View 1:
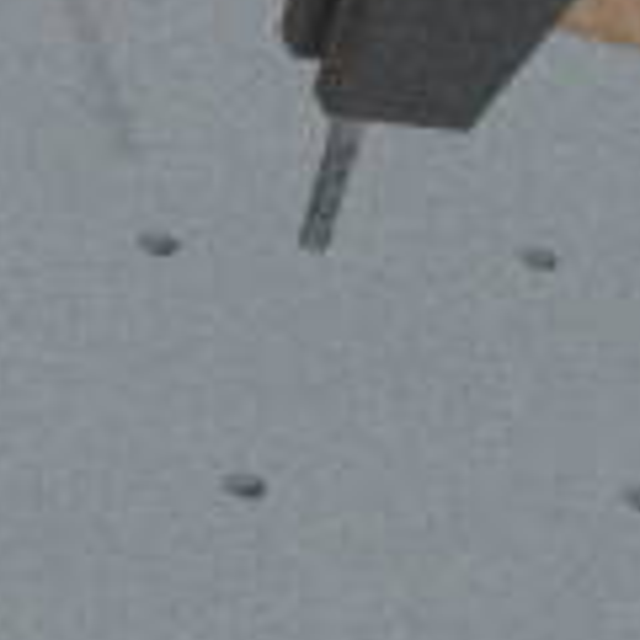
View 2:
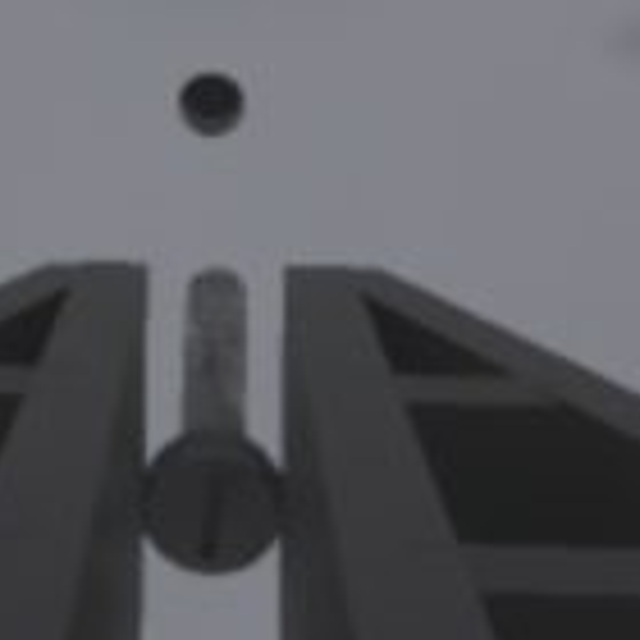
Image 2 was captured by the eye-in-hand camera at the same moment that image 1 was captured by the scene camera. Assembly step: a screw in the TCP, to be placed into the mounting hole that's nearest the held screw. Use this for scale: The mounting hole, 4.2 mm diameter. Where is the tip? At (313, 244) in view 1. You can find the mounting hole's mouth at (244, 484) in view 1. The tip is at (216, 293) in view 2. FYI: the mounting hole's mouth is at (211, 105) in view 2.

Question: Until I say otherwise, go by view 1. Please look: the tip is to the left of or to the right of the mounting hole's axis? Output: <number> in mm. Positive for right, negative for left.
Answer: 0

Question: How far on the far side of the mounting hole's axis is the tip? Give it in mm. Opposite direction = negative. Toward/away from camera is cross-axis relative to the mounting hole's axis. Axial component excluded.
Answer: -1
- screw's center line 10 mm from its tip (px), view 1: (338, 157)
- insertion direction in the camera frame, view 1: [-0.08, 0.77, 0.63]
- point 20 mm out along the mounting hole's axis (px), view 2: (208, 220)
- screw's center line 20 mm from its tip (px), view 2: (212, 480)
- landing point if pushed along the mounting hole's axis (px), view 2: (218, 109)
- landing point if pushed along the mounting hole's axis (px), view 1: (243, 487)
